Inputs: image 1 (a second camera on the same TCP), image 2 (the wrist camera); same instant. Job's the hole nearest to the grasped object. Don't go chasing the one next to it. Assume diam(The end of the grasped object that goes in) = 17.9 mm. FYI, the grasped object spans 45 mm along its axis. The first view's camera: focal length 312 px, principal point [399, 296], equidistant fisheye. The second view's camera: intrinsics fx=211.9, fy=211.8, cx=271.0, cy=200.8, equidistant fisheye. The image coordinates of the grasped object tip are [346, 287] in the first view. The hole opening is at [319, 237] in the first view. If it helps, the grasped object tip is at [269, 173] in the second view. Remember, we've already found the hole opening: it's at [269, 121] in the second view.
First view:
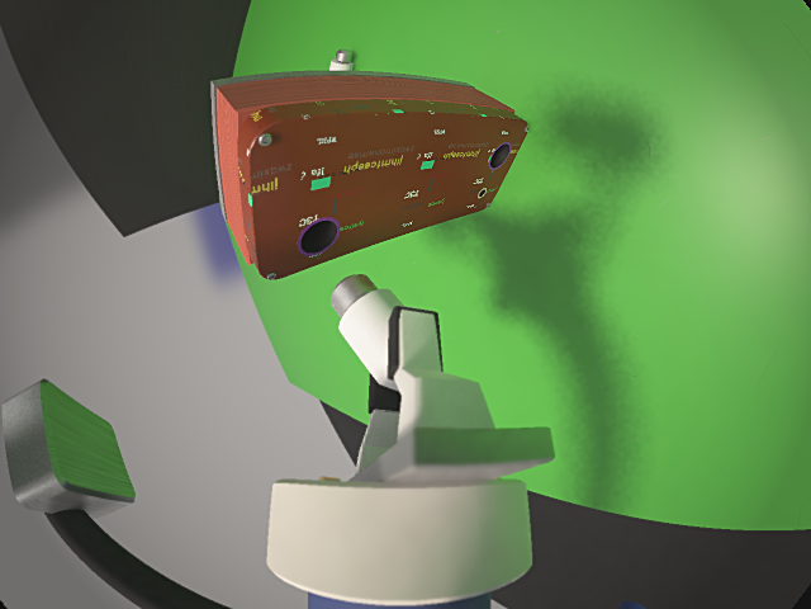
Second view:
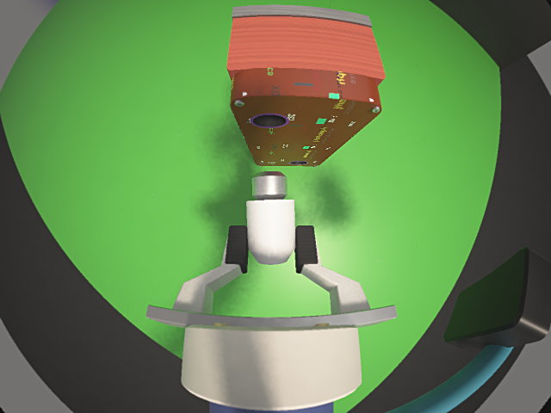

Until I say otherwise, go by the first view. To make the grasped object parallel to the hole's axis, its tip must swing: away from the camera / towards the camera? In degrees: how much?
Towards, 2 degrees

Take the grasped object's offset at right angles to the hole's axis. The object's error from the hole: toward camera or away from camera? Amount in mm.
Toward camera, 1.8 mm.

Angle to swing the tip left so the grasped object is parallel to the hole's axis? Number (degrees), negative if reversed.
-1
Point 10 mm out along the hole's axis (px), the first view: [330, 251]
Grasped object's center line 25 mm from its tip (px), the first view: [384, 334]
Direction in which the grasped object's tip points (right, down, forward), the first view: [-0.61, -0.69, 0.40]
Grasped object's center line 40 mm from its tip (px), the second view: [272, 251]
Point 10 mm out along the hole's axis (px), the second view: [269, 138]
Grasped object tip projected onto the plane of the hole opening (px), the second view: [269, 118]
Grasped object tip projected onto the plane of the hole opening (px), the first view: [311, 239]

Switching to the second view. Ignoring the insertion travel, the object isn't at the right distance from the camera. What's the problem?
It's too close to the camera.

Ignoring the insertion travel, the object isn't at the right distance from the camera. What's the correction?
Move it farther from the camera.
